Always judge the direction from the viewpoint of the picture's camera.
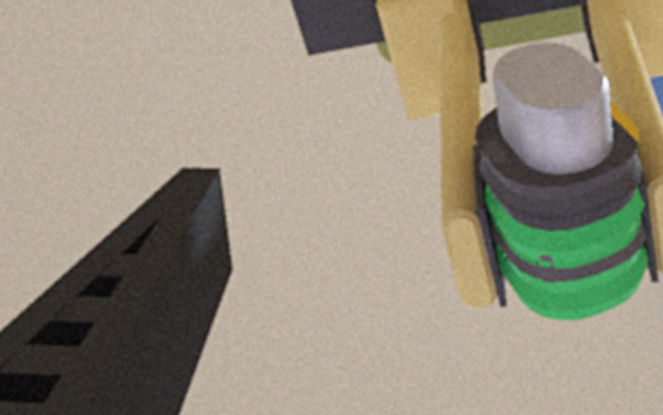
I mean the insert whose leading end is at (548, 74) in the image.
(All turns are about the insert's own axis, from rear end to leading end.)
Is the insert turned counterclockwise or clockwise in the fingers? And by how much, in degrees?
counterclockwise, 20°
